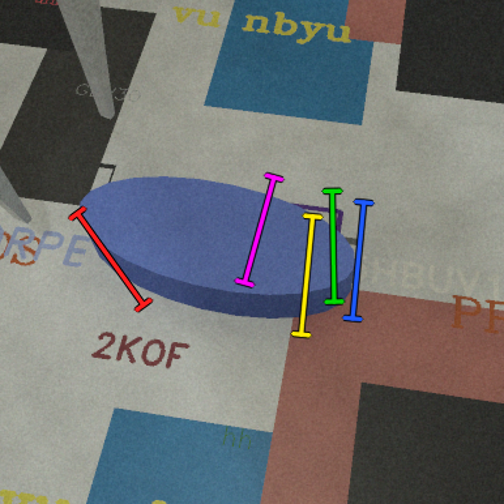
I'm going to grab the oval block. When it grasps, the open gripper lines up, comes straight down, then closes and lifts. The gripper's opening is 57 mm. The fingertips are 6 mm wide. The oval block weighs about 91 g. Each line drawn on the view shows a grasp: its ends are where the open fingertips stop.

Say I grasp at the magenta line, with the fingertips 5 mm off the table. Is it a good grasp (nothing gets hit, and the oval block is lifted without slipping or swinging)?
No.
